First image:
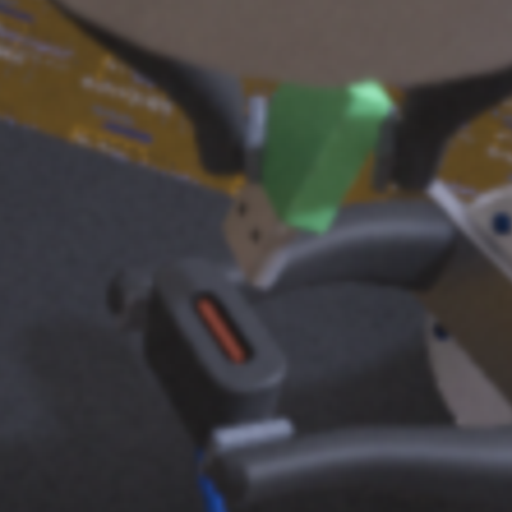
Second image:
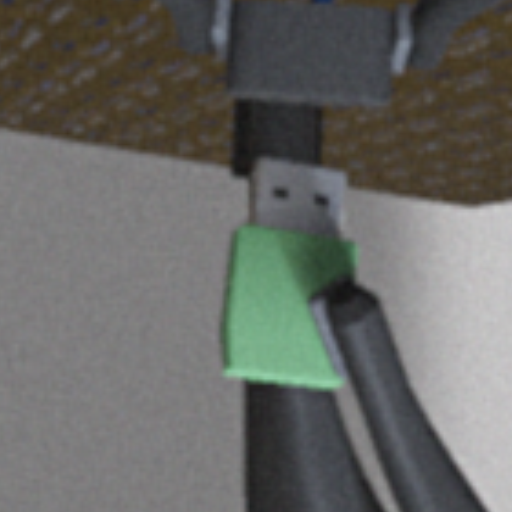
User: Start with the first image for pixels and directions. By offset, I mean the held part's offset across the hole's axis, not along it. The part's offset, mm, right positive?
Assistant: 1 mm
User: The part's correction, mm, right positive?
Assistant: -1 mm
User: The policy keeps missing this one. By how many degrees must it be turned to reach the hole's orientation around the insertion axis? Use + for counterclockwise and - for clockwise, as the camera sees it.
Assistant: 14°
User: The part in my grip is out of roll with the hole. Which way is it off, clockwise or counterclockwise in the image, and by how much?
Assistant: Clockwise, by 14°.
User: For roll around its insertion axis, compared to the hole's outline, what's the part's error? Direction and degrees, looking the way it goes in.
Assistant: Clockwise 14°
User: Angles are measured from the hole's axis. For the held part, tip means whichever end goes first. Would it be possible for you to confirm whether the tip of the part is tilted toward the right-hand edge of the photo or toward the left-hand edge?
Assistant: It is tilted toward the left-hand edge.
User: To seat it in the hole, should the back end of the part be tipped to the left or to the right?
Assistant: left
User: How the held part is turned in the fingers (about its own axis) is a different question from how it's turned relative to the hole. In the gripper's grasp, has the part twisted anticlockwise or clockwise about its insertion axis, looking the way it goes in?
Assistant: Anticlockwise
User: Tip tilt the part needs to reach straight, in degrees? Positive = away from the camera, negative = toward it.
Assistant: +13°
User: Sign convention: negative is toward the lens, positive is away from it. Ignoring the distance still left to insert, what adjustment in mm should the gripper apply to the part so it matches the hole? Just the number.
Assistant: -3
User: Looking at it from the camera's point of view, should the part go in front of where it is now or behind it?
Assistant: front
